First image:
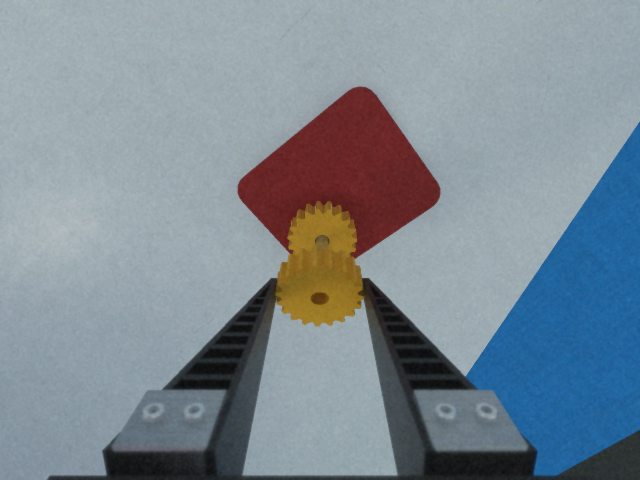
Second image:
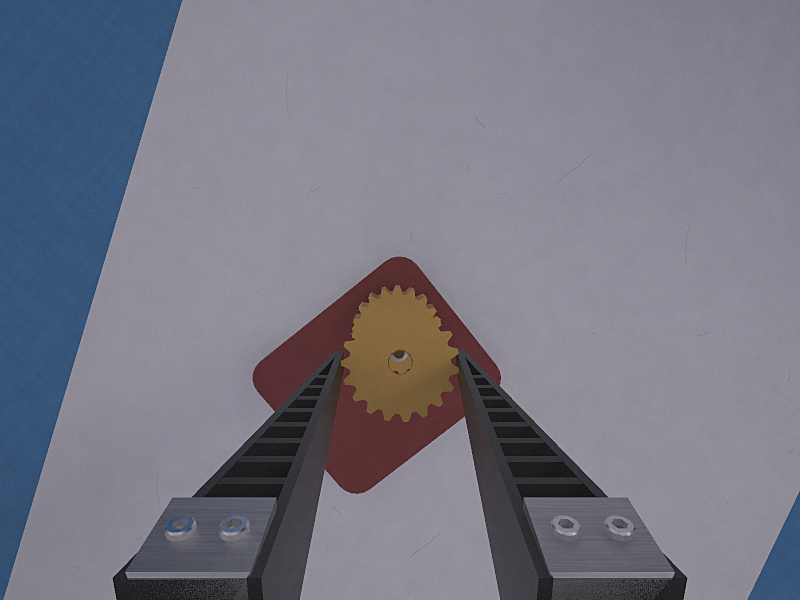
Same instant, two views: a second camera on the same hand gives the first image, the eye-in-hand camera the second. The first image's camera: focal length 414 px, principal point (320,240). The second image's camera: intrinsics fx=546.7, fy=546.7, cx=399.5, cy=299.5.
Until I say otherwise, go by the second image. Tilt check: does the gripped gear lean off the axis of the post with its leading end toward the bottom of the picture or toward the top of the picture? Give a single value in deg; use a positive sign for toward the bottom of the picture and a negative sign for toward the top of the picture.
+15

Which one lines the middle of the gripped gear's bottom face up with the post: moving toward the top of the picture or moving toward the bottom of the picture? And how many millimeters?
2.0 mm up

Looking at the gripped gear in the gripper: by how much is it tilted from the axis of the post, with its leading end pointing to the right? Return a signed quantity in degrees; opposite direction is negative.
+1
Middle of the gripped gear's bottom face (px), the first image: (319,277)
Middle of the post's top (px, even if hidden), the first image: (320,275)
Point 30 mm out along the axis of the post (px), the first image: (319,313)
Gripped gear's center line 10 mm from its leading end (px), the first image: (319,293)
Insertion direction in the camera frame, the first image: [0.02, -0.42, 0.91]
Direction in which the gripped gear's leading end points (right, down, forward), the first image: [0.00, -0.64, 0.77]
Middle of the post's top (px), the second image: (398,353)
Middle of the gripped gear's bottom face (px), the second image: (400,362)
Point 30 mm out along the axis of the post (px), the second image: (401,376)
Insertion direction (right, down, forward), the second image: [-0.02, -0.13, 0.99]
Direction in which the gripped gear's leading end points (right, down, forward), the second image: [0.00, 0.12, 0.99]
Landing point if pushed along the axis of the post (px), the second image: (399,358)
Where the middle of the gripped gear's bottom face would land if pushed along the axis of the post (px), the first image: (320,271)
